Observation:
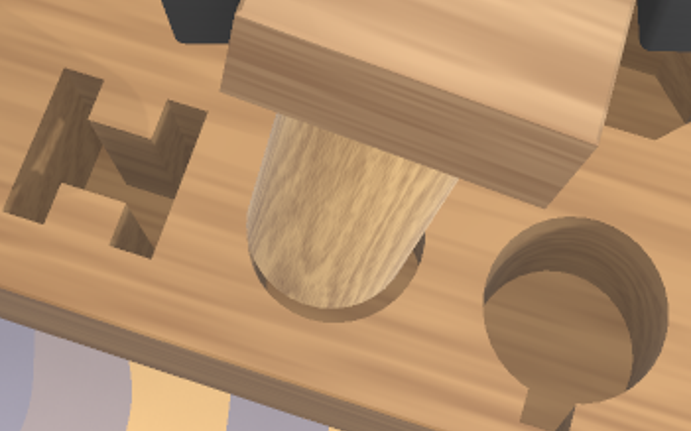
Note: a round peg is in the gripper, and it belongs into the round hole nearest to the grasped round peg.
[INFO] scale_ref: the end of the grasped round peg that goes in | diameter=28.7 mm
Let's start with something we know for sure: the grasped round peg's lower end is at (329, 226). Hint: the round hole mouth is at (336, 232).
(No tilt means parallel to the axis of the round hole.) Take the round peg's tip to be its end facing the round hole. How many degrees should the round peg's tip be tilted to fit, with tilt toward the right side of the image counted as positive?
10.2°
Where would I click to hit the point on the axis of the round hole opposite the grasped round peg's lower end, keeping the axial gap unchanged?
(330, 192)
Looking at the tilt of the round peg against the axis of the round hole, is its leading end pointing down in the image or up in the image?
Down
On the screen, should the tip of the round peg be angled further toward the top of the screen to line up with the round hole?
Yes
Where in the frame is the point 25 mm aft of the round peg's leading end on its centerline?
(350, 178)
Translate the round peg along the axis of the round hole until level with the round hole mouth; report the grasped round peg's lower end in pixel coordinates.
(335, 264)
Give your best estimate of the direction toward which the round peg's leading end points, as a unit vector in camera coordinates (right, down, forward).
[-0.18, 0.46, 0.87]
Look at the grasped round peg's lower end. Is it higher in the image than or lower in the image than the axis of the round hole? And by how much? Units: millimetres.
6.0 mm lower
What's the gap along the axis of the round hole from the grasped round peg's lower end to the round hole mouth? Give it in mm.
Hard to tell from nearly end-on: roughly 21 to 51 mm. A look from the side would settle it.
